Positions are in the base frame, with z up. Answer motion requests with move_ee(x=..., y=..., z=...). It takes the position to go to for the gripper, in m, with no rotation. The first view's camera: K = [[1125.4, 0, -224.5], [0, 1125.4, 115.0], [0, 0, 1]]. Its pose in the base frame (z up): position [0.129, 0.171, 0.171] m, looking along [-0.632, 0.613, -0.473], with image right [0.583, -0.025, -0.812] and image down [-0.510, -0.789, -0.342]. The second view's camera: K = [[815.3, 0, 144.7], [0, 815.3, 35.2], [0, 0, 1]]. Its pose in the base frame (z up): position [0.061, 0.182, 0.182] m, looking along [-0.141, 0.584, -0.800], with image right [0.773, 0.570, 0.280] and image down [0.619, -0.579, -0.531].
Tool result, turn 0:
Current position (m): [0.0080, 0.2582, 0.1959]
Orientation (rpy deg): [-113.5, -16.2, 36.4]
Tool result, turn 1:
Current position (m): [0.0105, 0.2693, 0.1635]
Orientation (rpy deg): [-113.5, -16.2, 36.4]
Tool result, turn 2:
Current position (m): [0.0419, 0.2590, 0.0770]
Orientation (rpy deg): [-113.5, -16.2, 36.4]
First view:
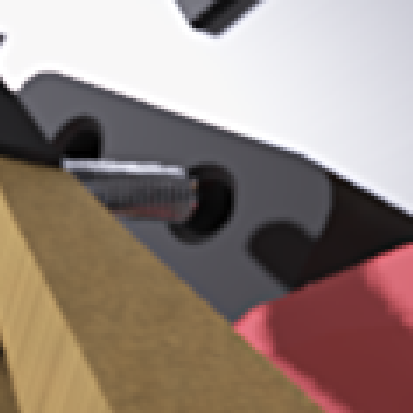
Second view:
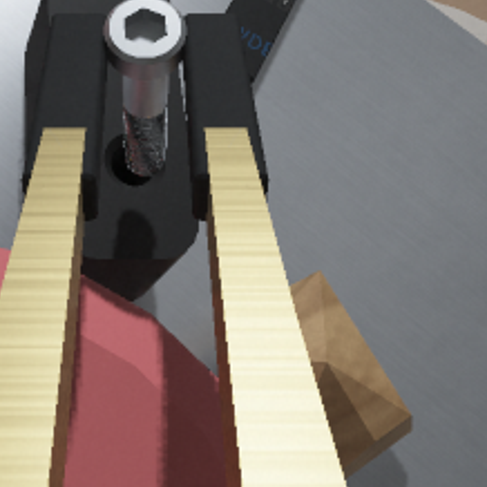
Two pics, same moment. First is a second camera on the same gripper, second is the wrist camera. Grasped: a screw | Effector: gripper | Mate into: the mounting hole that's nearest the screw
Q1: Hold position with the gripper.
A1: move_ee(x=0.0419, y=0.2590, z=0.0770)
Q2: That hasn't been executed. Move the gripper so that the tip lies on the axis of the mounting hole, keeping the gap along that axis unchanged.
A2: move_ee(x=0.0403, y=0.2616, z=0.0770)
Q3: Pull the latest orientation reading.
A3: [-113.5, -16.2, 36.4]
